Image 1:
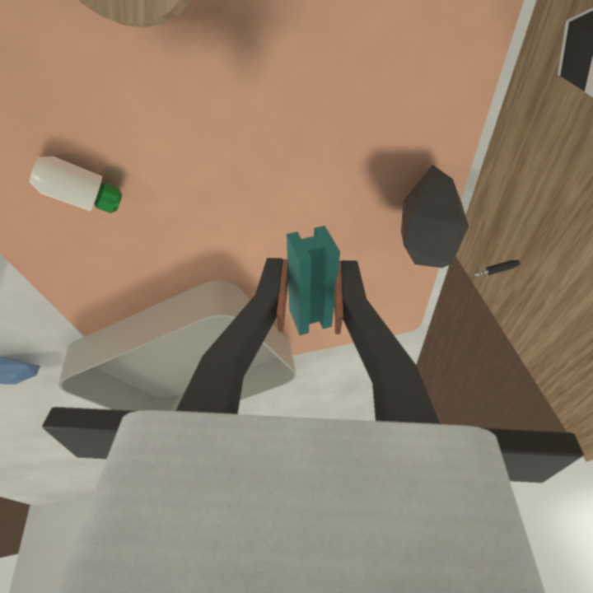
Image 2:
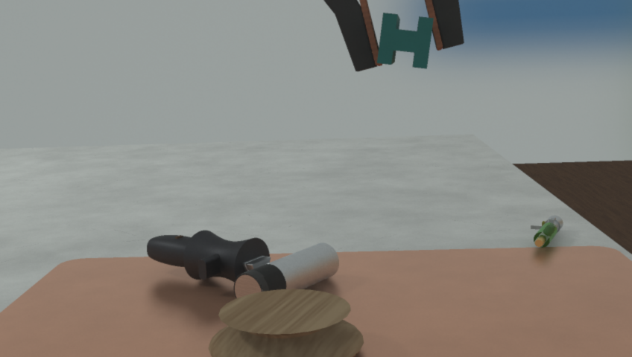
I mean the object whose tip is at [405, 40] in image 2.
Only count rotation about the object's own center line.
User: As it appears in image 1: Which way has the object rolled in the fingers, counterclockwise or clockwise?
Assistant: Counterclockwise
